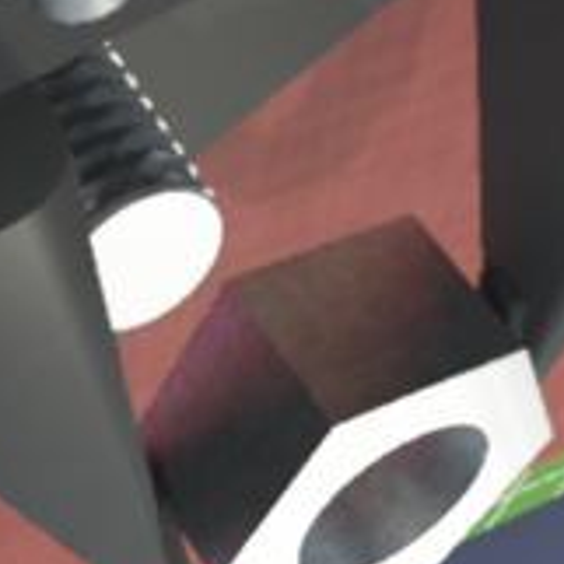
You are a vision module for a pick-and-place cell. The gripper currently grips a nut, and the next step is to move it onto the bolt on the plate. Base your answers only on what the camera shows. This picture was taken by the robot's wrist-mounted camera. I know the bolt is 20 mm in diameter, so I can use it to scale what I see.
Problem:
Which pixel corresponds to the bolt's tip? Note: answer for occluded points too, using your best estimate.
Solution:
(143, 265)

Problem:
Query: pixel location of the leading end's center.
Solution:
(296, 374)

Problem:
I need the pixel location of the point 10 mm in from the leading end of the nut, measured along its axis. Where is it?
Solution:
(352, 450)

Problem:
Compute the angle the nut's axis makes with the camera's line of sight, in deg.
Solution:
59

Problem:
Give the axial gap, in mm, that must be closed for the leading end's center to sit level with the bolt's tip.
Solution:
22 mm

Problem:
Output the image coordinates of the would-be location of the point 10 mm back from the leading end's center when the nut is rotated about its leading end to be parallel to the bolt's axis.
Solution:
(352, 456)

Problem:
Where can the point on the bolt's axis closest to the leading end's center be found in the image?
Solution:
(251, 427)

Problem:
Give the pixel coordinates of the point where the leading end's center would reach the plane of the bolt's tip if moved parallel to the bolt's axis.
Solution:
(183, 208)

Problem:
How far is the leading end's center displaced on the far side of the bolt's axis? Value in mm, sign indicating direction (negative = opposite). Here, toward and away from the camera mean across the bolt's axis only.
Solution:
-4

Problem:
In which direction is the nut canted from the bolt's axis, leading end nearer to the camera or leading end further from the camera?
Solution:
further

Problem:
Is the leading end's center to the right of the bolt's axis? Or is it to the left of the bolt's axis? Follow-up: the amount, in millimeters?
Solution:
6 mm right

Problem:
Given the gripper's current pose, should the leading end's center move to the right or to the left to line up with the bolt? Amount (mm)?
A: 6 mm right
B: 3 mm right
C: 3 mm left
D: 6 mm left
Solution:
D
